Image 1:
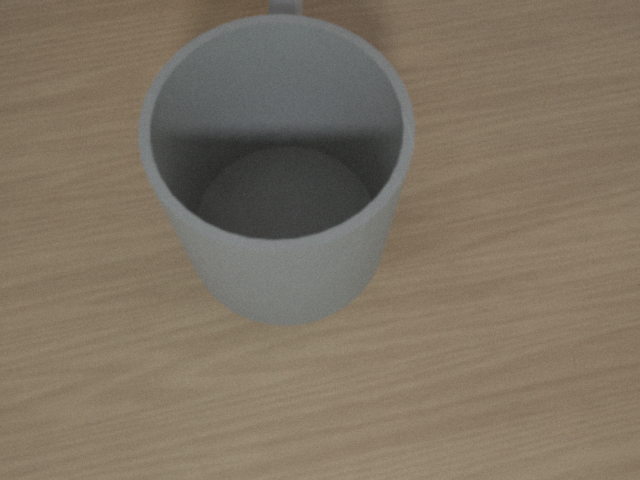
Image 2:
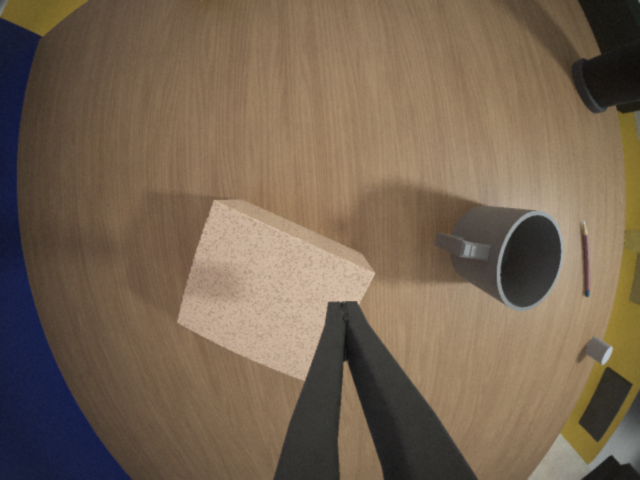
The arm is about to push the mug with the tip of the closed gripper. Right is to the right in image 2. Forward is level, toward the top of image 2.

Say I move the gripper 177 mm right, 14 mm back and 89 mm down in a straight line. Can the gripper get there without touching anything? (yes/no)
no
